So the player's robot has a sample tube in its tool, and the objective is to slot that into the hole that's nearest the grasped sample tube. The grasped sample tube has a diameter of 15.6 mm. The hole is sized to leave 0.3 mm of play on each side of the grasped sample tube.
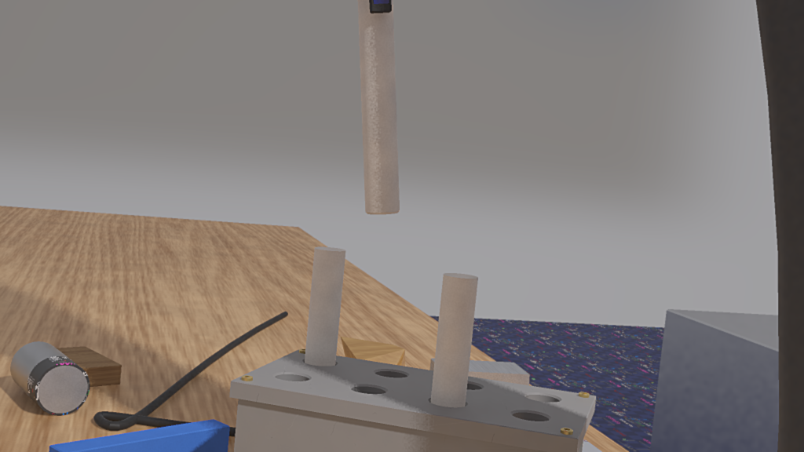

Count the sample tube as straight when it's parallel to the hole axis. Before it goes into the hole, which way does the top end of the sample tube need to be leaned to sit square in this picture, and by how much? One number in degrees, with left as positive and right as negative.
-7.3°
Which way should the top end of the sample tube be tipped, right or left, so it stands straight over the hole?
It should be tipped right.
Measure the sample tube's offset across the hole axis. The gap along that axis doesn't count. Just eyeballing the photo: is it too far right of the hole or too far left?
It's too far left.
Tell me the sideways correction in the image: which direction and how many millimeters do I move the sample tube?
Right, 1.2 mm
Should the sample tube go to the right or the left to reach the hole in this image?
The right
